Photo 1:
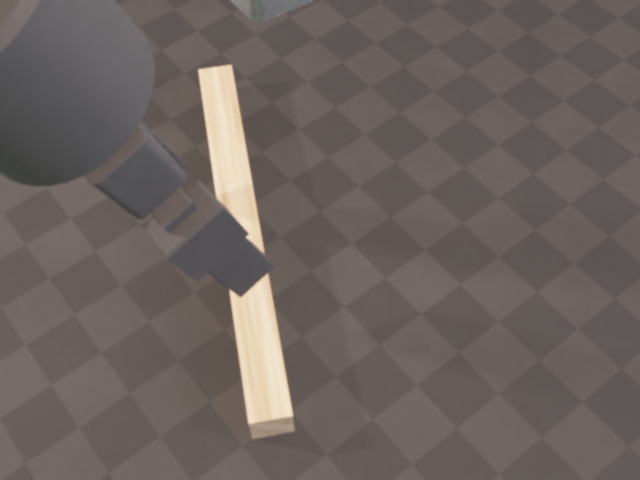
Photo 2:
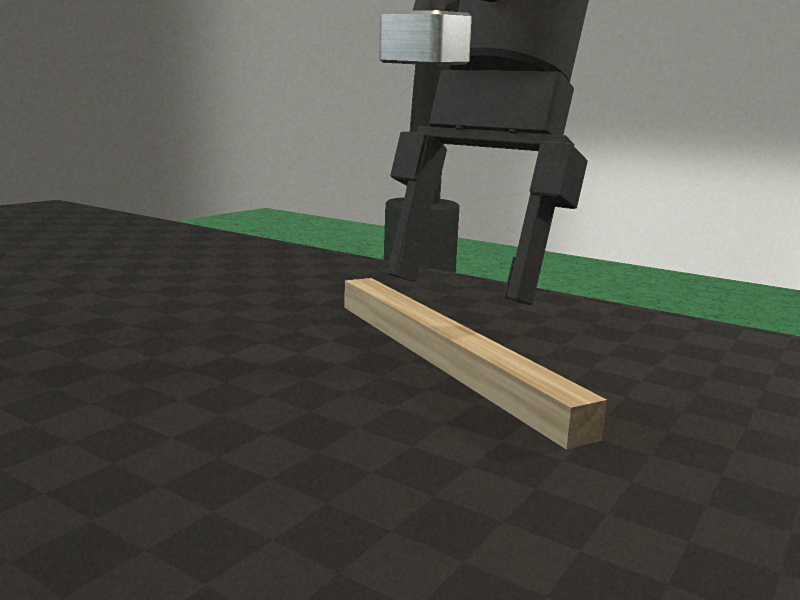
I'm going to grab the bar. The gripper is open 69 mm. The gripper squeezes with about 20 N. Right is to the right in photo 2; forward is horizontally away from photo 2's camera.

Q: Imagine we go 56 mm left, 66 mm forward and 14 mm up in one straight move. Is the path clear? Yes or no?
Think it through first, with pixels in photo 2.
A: Path of the gripper's tip: [456, 289] to [365, 239]
Height above the table: 36 mm to 50 mm
Nothing is in the way.
Answer: Yes
